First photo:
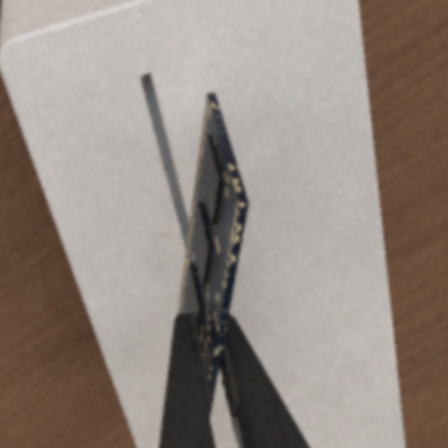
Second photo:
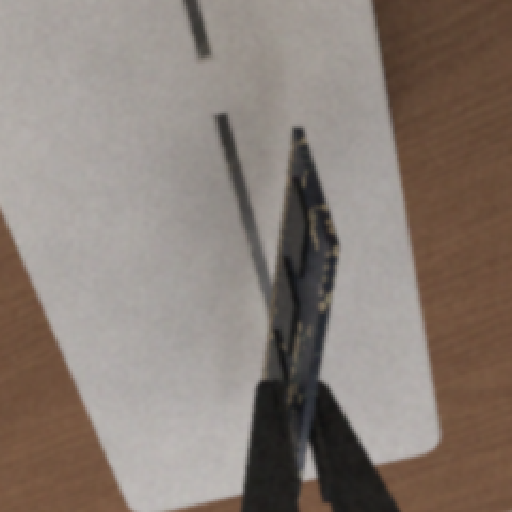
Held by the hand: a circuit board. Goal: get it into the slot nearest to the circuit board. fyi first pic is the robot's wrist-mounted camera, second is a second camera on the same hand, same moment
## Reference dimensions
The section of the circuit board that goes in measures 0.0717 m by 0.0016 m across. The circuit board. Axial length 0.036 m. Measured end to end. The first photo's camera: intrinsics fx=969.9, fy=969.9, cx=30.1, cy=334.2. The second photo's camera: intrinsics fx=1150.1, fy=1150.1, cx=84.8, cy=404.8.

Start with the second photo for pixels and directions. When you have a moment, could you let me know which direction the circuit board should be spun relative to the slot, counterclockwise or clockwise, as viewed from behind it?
Counterclockwise

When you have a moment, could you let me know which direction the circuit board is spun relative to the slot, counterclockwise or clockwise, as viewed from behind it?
Clockwise

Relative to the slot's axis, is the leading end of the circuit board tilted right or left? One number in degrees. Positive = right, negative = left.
0

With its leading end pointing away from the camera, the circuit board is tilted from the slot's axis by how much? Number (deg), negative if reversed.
2

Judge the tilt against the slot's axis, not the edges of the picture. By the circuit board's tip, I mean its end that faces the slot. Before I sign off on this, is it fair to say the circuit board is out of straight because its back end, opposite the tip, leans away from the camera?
No

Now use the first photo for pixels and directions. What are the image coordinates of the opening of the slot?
[185, 228]

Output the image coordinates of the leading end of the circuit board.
[189, 250]

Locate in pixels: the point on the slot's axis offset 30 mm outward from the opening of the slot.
[204, 317]

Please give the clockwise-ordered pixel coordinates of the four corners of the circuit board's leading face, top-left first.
[205, 99], [214, 99], [176, 370], [169, 370]

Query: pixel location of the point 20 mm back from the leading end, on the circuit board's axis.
[202, 314]

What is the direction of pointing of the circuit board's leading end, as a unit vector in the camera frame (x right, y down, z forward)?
[-0.01, -0.67, 0.74]

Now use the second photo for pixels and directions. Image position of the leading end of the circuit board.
[273, 316]

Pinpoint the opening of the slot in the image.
[267, 290]

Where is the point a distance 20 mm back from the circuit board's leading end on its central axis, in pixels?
[288, 387]

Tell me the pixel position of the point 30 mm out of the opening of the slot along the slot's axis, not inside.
[290, 399]

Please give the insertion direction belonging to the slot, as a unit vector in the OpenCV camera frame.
[0.00, -0.66, 0.75]

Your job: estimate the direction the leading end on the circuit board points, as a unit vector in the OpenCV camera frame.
[0.01, -0.63, 0.77]

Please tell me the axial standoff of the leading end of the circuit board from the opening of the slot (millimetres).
8.0

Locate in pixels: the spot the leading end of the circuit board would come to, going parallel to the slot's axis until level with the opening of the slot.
[268, 289]

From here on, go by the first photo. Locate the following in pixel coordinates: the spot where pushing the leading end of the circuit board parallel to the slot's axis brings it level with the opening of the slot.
[184, 228]
